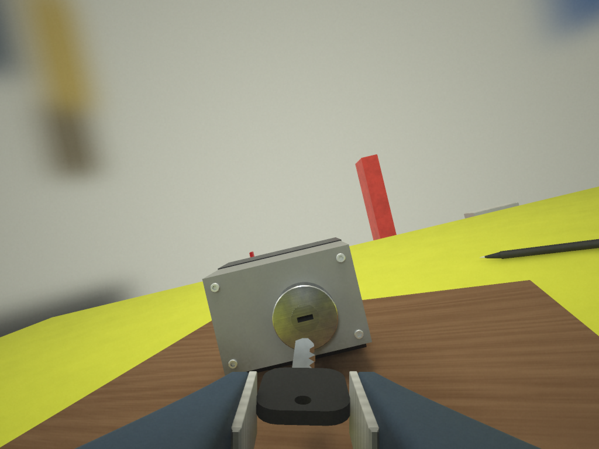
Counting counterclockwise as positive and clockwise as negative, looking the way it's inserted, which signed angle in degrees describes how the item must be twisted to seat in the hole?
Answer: 13°
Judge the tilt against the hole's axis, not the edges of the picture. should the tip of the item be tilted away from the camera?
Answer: no
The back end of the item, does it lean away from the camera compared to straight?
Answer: No
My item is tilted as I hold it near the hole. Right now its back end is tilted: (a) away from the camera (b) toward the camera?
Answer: b
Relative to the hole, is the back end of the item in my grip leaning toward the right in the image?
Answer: No
